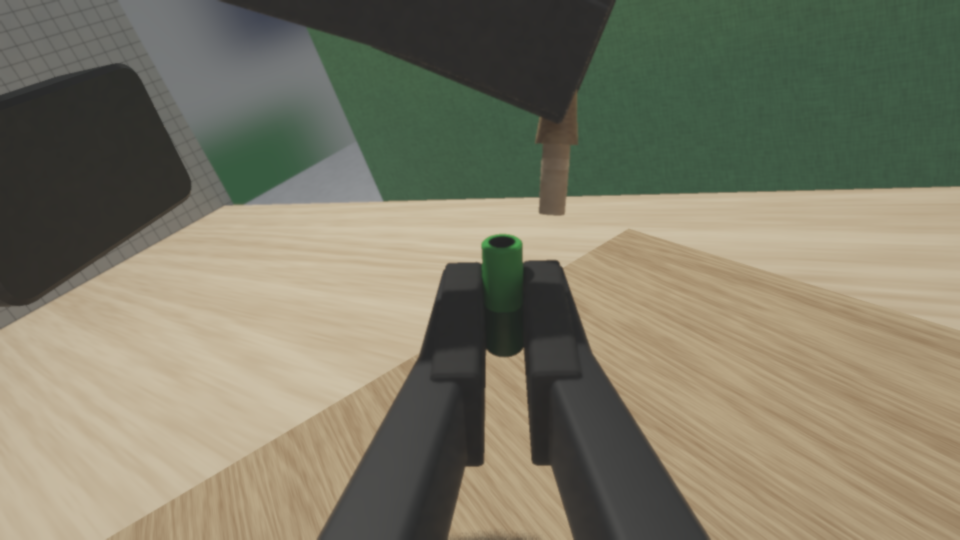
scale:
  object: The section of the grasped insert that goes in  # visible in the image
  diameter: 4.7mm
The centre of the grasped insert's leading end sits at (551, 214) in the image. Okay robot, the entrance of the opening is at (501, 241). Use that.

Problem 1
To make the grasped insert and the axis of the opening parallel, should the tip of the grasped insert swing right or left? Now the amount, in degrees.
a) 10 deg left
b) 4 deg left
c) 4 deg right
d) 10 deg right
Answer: c

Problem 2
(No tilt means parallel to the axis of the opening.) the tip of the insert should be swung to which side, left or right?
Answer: right

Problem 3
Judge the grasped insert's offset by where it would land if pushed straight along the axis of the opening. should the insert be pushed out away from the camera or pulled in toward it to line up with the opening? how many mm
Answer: pushed out away from the camera, 1.2 mm

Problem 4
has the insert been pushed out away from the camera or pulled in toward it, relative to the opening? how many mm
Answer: pulled in toward the camera, 1.2 mm

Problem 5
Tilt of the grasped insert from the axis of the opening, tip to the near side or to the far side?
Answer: Near side
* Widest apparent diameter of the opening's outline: 28 px
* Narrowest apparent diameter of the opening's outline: 12 px
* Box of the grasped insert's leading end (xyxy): [538, 212, 565, 215]
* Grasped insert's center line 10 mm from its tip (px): (555, 156)
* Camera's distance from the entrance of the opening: 10.9 cm
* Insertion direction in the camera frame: [0.04, 0.87, 0.49]
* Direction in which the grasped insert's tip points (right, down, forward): [-0.04, 0.98, 0.20]
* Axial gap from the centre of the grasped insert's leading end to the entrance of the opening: 5.9 mm
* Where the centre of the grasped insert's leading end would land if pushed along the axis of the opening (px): (551, 244)
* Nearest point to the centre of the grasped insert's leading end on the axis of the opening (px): (501, 212)
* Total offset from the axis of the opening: 9.0 mm
